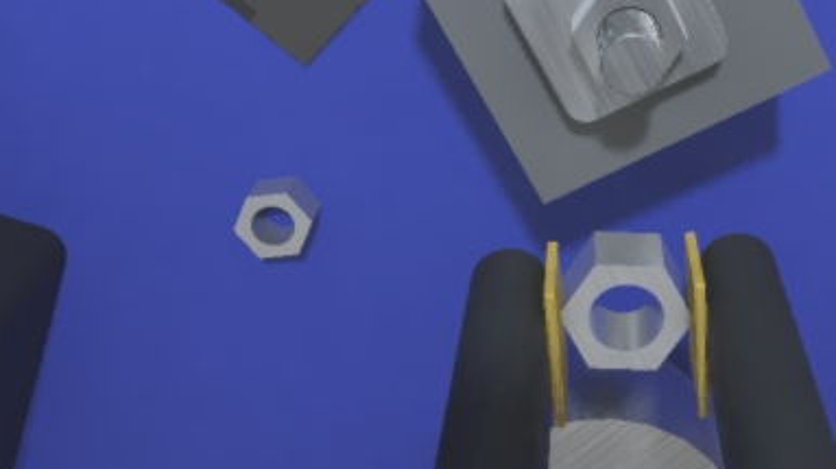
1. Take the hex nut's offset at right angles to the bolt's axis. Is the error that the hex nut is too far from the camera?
Yes

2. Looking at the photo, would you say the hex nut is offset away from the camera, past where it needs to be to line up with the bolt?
Yes

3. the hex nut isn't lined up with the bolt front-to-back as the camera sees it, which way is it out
back, away from the camera

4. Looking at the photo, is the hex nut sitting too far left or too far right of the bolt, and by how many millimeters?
Too far left, 4.9 mm

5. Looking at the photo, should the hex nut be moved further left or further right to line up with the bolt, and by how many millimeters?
Further right, 4.9 mm
